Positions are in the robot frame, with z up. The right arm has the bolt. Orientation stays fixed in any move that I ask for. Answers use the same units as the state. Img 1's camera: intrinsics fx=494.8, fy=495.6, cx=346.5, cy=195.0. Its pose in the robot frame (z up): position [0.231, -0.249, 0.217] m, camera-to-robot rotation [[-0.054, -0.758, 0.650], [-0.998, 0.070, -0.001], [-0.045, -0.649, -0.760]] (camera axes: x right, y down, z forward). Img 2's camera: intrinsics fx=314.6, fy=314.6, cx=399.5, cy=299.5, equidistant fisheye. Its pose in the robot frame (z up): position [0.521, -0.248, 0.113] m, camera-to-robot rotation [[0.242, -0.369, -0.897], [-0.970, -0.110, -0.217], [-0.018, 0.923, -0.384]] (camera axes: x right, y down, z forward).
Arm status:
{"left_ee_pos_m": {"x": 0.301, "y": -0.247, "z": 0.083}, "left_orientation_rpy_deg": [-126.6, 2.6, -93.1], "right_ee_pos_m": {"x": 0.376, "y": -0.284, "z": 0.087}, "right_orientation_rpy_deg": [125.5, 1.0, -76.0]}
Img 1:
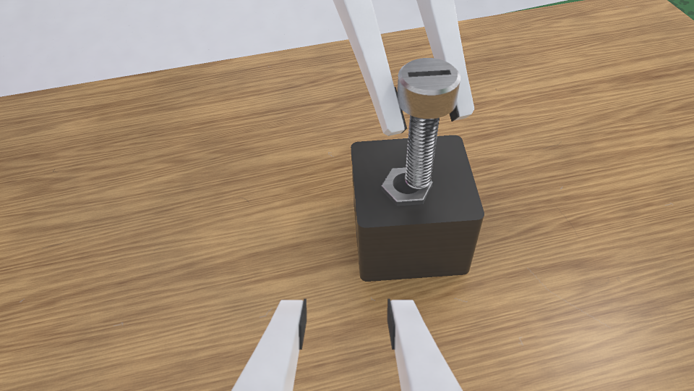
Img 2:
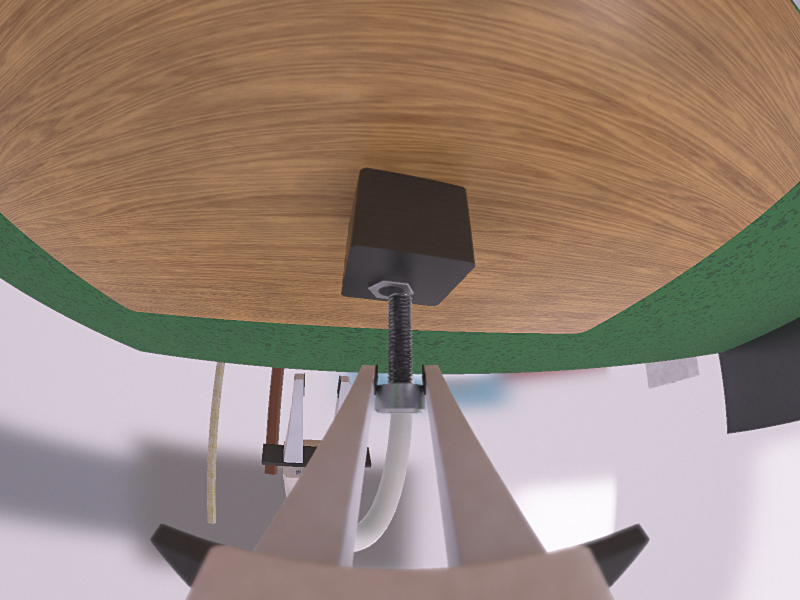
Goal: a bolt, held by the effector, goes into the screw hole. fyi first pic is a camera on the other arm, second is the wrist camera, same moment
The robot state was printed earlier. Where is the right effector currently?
{"x": 0.376, "y": -0.284, "z": 0.087}
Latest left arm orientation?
[-126.6, 2.6, -93.1]
